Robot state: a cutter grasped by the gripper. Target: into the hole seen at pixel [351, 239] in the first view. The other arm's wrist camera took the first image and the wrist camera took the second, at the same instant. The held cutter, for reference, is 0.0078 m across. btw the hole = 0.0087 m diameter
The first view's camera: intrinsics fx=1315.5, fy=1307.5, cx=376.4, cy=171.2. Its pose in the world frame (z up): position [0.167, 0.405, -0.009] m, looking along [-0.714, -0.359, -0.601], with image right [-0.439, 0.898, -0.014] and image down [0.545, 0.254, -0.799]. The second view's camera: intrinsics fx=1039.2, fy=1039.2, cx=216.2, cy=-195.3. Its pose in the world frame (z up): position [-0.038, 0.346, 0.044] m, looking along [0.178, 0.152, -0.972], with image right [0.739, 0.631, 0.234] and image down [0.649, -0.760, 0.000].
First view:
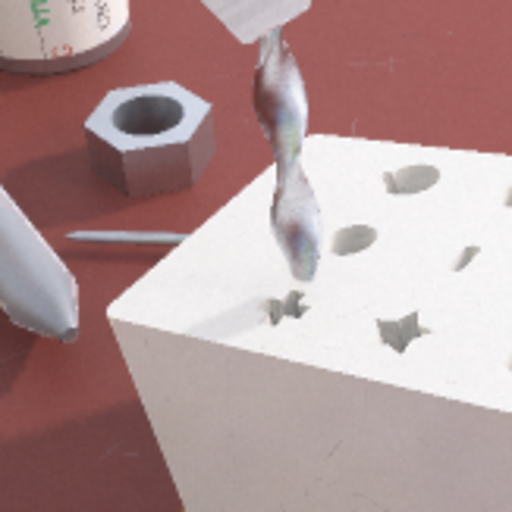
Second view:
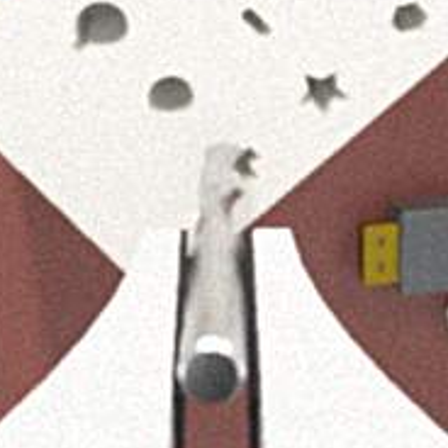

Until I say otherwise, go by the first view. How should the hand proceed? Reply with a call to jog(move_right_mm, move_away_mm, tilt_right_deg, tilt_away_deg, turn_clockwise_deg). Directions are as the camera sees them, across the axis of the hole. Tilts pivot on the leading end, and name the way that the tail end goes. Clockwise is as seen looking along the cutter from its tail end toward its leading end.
jog(8.7, 10.1, -8, -5, 0)
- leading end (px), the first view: (302, 272)
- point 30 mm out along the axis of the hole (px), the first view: (304, 73)
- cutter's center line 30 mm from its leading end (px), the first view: (277, 86)
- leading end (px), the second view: (223, 152)
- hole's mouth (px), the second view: (170, 97)
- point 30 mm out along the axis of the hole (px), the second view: (172, 184)
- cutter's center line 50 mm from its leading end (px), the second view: (216, 283)
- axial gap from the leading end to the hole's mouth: 3.0 mm
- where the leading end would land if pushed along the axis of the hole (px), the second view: (222, 144)
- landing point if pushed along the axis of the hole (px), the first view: (307, 288)
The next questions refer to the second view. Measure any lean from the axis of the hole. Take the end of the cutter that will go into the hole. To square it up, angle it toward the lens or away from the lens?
Toward the lens
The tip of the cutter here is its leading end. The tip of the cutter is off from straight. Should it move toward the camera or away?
toward
